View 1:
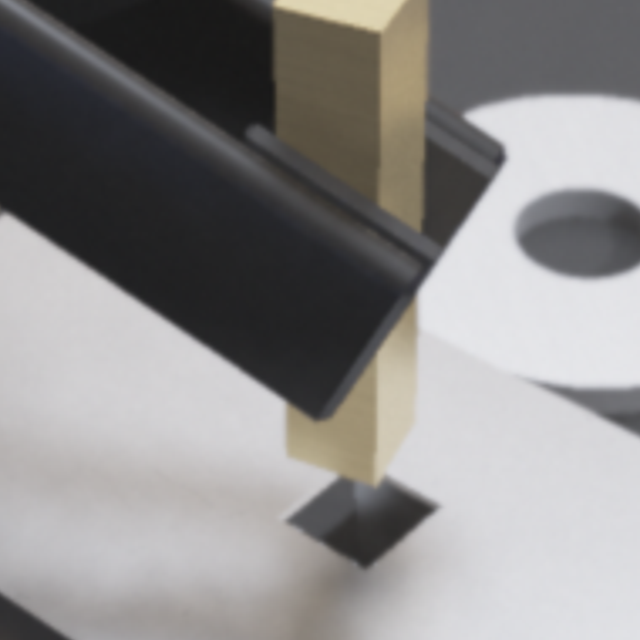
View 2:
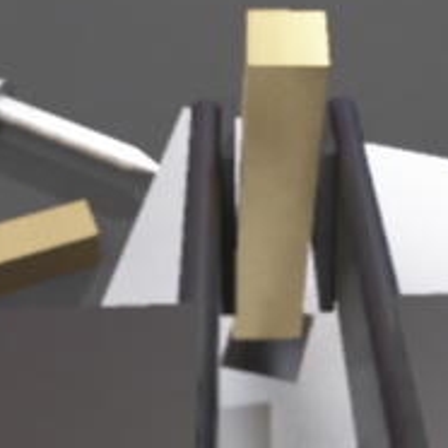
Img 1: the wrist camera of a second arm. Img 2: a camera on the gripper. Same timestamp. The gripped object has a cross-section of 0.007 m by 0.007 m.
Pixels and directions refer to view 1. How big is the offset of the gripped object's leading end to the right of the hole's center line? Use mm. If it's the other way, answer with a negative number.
0
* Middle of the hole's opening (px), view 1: (360, 511)
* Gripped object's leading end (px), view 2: (265, 309)
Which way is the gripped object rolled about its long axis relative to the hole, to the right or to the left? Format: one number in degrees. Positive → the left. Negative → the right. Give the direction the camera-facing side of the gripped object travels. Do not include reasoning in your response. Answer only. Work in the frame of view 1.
-16
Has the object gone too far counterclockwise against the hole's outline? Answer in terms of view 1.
Yes
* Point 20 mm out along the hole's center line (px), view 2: (270, 227)
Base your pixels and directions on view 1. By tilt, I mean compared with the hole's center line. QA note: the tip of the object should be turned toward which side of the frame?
Right
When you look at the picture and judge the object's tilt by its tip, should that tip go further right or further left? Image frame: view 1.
The tip should go further right.
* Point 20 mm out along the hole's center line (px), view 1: (351, 300)
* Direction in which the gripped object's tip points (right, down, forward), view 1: [0.09, 0.68, 0.73]
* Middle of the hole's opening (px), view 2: (267, 340)
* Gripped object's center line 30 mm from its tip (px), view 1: (351, 104)
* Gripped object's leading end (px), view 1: (351, 439)
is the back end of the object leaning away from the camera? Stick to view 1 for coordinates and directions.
no
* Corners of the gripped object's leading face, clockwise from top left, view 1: (327, 394), (416, 422), (376, 486), (285, 457)
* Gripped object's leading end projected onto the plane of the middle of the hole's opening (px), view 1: (354, 507)
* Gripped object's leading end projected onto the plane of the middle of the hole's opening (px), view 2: (264, 345)
